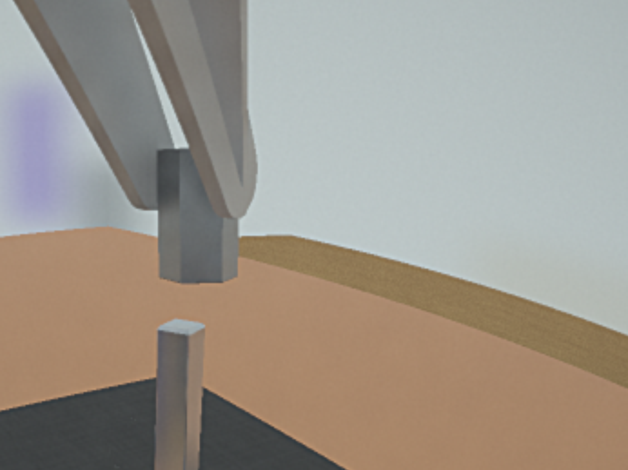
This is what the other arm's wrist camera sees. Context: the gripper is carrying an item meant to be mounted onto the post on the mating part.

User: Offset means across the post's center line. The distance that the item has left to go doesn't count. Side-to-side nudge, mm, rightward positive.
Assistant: -3.9 mm
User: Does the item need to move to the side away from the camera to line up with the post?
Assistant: No
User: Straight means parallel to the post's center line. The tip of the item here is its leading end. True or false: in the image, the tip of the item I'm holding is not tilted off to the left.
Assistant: True
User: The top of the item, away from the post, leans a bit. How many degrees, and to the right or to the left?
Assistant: 2.3° to the left
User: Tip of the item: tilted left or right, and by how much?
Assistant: Right by 2.3°
